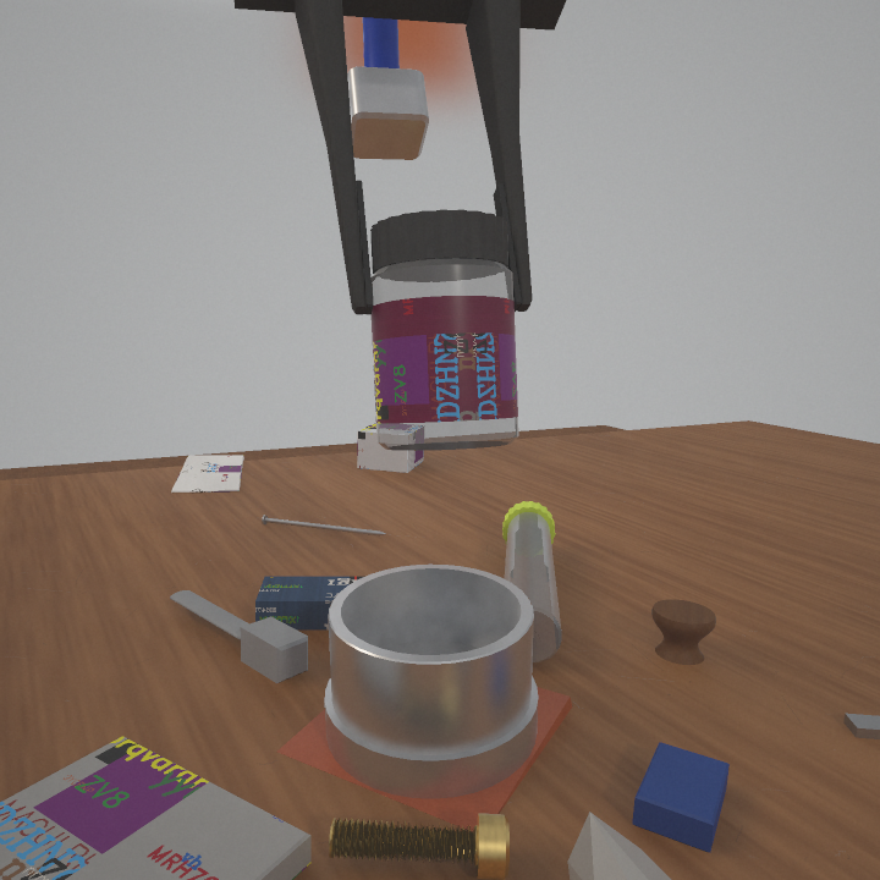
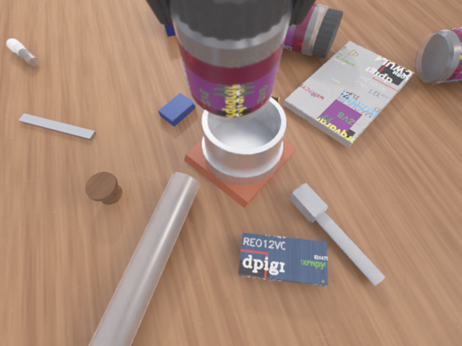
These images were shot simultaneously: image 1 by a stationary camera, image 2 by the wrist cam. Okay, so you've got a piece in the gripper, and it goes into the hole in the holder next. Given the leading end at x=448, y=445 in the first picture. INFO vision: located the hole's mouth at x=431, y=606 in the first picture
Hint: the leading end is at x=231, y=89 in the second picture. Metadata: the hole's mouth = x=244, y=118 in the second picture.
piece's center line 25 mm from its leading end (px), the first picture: x=444, y=357
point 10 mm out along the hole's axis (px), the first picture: x=431, y=573
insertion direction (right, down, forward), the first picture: [0.00, 0.97, 0.26]
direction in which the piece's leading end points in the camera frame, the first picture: [0.04, 1.00, 0.05]
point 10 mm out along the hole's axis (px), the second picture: x=244, y=107
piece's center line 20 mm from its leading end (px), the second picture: x=231, y=60
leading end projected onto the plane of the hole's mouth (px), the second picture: x=230, y=139
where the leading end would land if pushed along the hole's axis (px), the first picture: x=448, y=576
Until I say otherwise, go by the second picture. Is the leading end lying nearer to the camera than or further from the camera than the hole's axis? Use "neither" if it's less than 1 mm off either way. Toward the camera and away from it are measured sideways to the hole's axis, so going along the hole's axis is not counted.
nearer
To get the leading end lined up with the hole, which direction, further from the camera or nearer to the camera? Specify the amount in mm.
17.7 mm further
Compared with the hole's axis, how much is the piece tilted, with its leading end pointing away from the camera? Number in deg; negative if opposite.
12
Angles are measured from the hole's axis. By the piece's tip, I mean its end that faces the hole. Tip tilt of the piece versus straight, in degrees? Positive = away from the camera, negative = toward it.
+12°
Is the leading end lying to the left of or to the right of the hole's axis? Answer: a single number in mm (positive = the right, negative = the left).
-8.0
